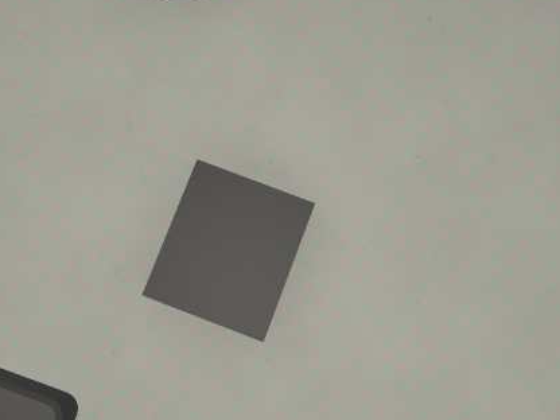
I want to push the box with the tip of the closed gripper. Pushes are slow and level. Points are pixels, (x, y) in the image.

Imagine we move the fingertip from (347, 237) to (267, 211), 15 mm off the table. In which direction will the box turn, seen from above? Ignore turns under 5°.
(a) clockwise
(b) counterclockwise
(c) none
b
